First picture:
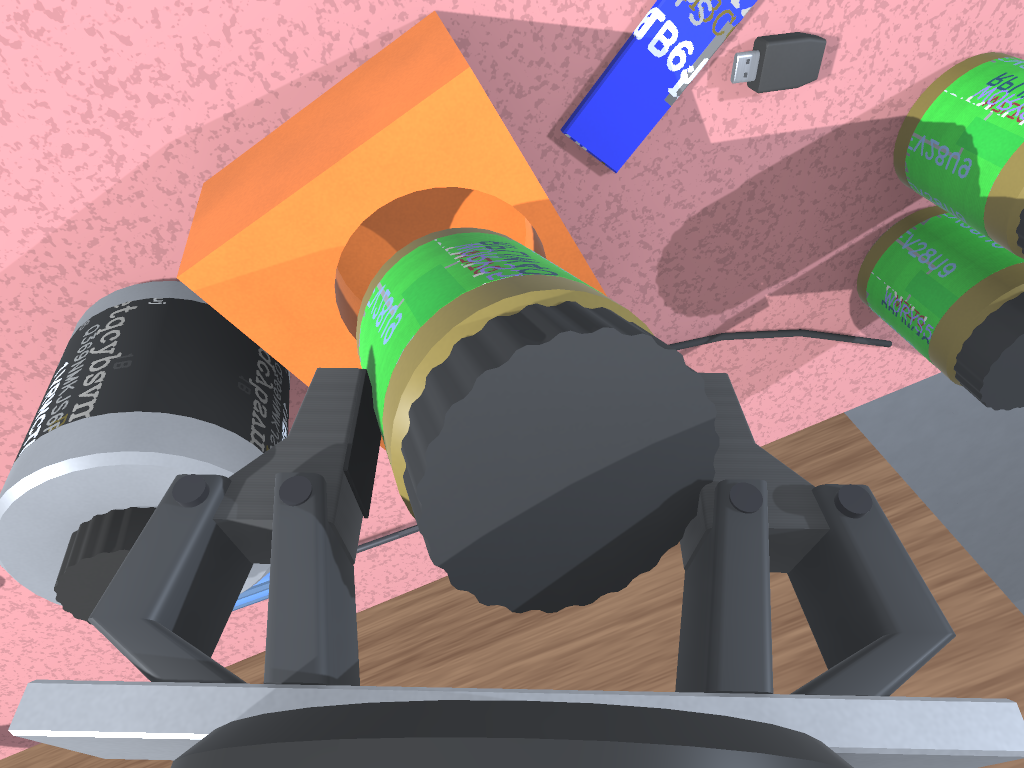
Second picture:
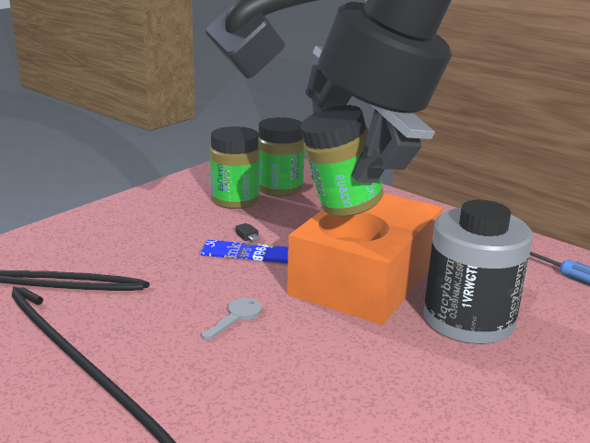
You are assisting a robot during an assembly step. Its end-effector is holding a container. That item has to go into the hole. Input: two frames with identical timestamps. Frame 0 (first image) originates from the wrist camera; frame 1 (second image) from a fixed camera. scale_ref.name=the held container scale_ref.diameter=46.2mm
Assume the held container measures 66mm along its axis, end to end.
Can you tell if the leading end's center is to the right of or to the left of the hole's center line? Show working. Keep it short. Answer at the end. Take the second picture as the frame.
Leading end at (353, 201), hole at (353, 225)
Gap along the axis ≈ 20.0 mm
Pushed straight in, it lands at (351, 225)
Its miss has a component of 2.2 px left
Scale that way ≈ 1.35 px/mm
Offset = 2.2 / 1.35 = 1.6 mm
Answer: left
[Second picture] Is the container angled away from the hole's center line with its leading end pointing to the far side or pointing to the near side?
far side
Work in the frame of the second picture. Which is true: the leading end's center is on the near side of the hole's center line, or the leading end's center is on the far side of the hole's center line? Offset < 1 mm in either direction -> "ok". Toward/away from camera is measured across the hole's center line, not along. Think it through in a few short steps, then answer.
The second picture: leading end at (353, 201), hole at (353, 225)
The first picture: leading end at (461, 330), hole at (444, 288)
Let g be the gap along the axis, d the offset away from the second picture's camera, and s the offset to the right in the second picture
s ≈ -1.6 mm
In the second picture it looks 17.9 mm out along the axis: 0.9 g + 0.43 d = 17.9
In the first picture it looks 0.9 mm across the axis (right is positive): 0.7 d - 0.71 s = 0.9
Solving: g = 20.0 mm, d = -0.3 mm
Answer: ok
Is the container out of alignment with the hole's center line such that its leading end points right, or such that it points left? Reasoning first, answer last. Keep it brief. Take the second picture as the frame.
Leading end at (353, 201)
50 mm back along its center line: (336, 139)
If it were straight, that would be at (357, 135)
The difference has a component of 20.6 px left
At about 1.44 px/mm, that's 20.6 / 1.44 = 14.3 mm
Its rear end leans asin(14.3 / 50) = 17° that way, so its leading end points right
Answer: right
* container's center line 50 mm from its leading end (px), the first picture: (537, 429)
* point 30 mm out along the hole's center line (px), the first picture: (466, 363)
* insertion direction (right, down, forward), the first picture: [-0.23, -0.64, 0.73]
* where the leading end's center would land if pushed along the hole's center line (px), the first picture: (447, 283)
